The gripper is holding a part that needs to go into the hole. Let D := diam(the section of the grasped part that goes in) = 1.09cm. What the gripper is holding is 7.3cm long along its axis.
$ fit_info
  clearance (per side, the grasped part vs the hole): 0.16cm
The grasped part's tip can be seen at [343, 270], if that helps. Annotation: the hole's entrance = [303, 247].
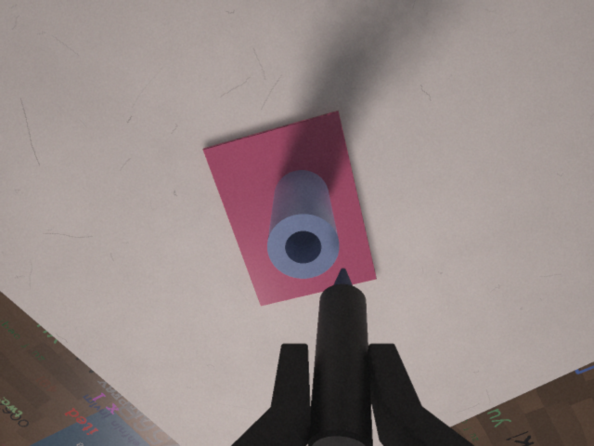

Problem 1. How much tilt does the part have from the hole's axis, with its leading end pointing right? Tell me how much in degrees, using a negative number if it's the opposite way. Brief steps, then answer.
Leading end at [343, 270]
50 mm back along its center line: [341, 376]
If it were straight, that would be at [361, 357]
The difference has a component of 21.6 px left
At about 3.45 px/mm, that's 21.6 / 3.45 = 6.3 mm
Its rear end leans asin(6.3 / 50) = 7° that way, so its leading end points right
Answer: +7
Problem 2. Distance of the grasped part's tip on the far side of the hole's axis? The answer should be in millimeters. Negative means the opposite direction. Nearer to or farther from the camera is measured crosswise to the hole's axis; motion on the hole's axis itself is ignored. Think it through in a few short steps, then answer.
Leading end at [343, 270], hole at [303, 247]
Gap along the axis ≈ 0.4 mm
Pushed straight in, it lands at [343, 269]
Its miss has a component of 26.7 px farther from the camera
Scale that way ≈ 2.26 px/mm
Offset = 26.7 / 2.26 = 11.8 mm
Answer: +11.8
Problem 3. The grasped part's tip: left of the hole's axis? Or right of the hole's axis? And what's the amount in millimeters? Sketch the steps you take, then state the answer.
Leading end at [343, 270], hole at [303, 247]
Gap along the axis ≈ 0.4 mm
Pushed straight in, it lands at [343, 269]
Its miss has a component of 36.9 px right
Scale that way ≈ 2.57 px/mm
Offset = 36.9 / 2.57 = 14.4 mm
Answer: right, 14.4 mm
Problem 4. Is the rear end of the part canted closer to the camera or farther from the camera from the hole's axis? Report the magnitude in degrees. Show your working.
If it were straight, the part would be seen about 31° from end-on
It's seen about 39° from end-on
Its rear end leans 39 - 31 = 8° farther from the camera, so its leading end points closer to the camera
Answer: farther, 8°
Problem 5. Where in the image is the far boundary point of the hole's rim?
[305, 263]
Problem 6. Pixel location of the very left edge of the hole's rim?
[285, 249]
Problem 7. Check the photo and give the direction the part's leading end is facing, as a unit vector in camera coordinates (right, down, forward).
[0.10, -0.55, 0.83]
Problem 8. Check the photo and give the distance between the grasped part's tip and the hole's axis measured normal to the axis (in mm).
18.6 mm
